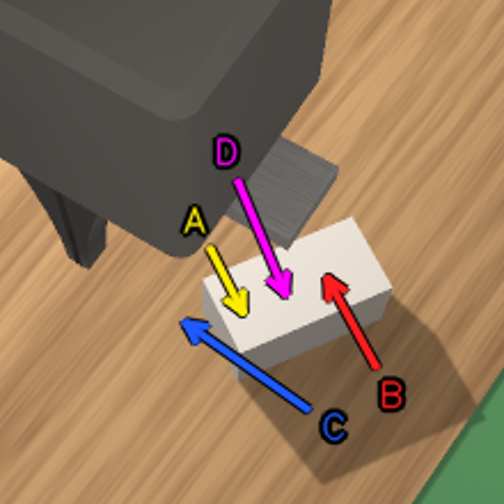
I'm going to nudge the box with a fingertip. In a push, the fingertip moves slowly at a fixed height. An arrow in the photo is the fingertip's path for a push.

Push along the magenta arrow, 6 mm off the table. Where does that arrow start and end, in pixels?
From (238, 181) to (285, 293)

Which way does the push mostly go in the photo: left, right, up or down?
down

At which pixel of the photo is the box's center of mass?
(294, 299)

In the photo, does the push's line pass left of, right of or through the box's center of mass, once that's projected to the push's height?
Through it

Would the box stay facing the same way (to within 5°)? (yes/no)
yes
